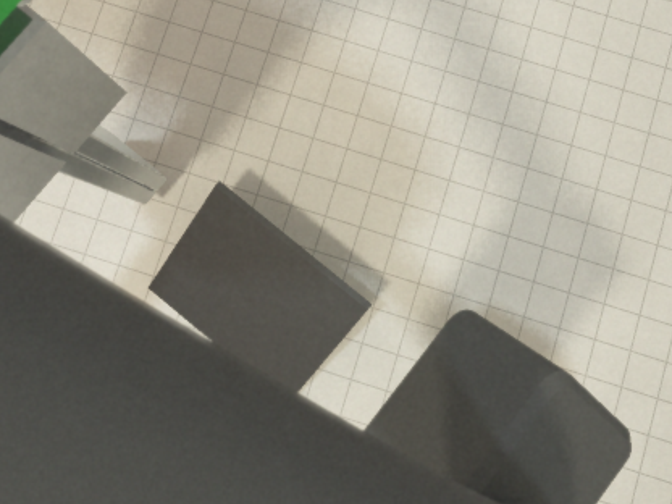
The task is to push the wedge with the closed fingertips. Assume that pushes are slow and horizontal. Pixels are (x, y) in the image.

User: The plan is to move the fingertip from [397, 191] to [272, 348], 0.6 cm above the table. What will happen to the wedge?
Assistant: It slides, and turns clockwise by about 35° (seen from above).
